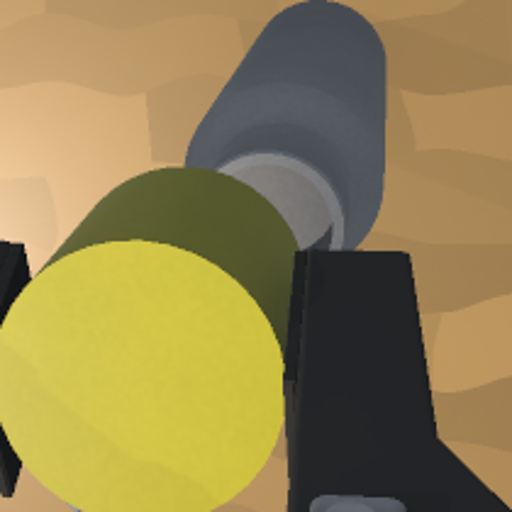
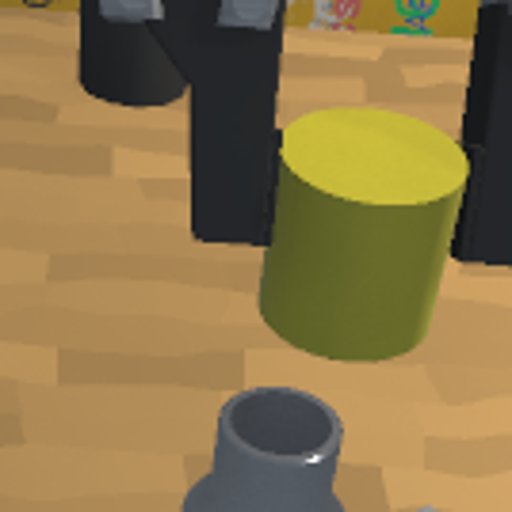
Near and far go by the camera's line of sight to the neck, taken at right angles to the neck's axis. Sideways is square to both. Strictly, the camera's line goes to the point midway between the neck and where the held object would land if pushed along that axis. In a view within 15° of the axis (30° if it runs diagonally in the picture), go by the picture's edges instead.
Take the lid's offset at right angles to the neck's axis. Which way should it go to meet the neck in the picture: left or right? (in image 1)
Right

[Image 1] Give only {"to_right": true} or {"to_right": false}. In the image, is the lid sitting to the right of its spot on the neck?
{"to_right": false}

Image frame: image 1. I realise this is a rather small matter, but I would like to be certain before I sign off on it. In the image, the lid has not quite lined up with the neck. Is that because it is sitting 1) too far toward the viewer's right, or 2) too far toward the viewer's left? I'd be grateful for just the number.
2
